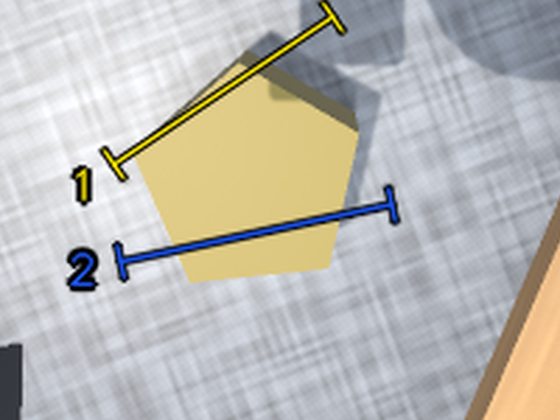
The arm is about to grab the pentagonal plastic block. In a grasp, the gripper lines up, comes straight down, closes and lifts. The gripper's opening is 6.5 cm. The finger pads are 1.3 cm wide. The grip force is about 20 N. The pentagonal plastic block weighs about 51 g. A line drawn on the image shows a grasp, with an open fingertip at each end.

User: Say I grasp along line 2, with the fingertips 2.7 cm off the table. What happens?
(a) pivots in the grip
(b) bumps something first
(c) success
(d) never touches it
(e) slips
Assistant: c
